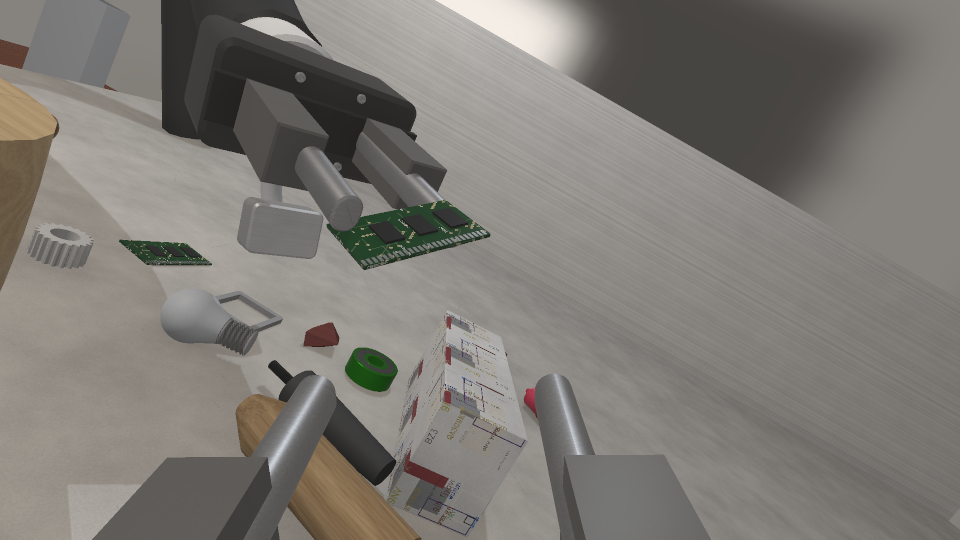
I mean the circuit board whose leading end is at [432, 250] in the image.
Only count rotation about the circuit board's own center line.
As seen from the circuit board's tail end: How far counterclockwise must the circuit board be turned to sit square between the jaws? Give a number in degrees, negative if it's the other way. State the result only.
21.1
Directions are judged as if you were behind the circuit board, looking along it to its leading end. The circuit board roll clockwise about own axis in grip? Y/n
yes
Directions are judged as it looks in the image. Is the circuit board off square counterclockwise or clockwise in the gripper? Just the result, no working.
counterclockwise
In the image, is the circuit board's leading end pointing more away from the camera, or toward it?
toward
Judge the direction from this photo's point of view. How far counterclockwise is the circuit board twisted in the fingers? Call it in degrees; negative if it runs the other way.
21.1
